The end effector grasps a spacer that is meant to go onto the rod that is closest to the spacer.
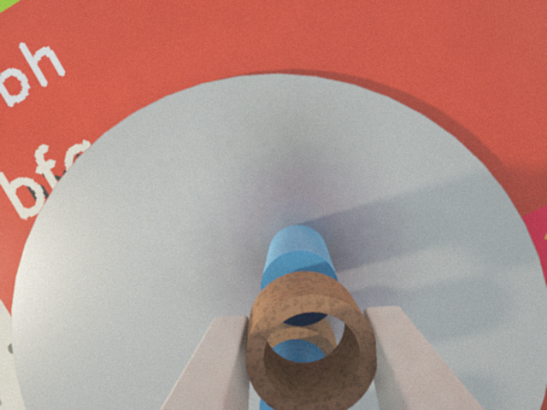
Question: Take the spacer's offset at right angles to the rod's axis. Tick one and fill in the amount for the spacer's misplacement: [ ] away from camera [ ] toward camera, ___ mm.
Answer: Away from camera, 7 mm

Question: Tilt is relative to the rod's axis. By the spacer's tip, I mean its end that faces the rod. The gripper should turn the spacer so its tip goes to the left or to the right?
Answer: So the tip goes to the right.

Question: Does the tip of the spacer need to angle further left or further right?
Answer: Further right
